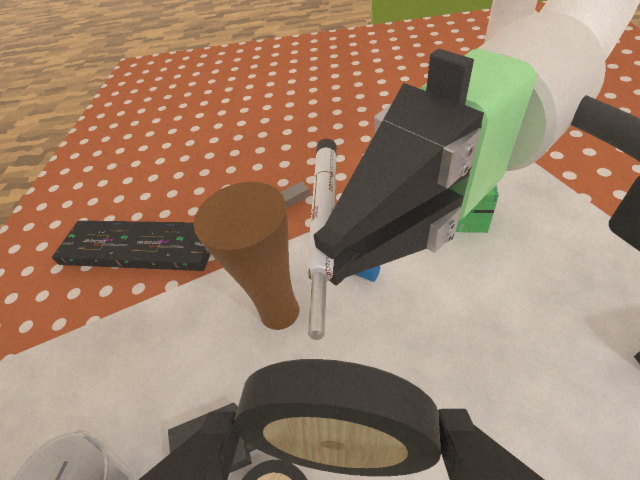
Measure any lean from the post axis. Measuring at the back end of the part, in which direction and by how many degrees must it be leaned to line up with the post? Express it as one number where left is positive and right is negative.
-6°
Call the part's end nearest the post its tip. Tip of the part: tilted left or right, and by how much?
Right by 6°
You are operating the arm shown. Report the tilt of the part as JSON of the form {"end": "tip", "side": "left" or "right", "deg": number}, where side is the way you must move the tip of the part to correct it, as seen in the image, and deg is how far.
{"end": "tip", "side": "left", "deg": 6}
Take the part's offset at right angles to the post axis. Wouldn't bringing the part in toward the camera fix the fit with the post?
No
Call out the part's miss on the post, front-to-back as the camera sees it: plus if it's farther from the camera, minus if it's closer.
-5.5 mm
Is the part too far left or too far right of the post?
right
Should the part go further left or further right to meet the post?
left
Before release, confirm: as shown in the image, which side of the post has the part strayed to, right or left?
Right
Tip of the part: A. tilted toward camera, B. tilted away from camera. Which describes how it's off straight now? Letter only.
B
